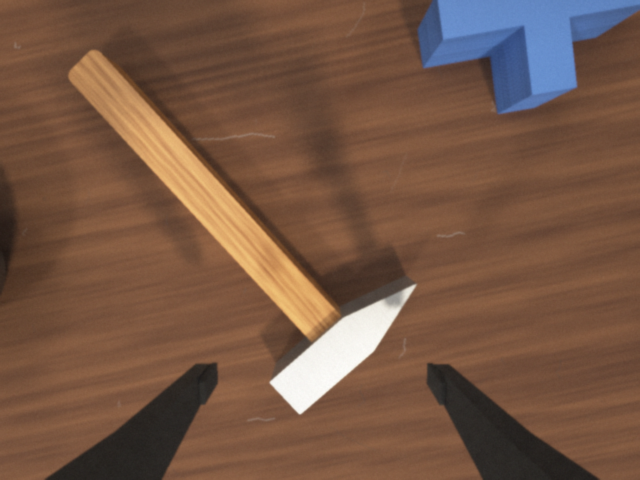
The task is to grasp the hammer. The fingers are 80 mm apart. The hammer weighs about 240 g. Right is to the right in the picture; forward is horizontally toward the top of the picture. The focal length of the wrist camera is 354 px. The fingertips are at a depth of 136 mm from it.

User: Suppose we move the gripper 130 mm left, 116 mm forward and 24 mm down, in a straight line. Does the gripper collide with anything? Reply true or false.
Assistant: false
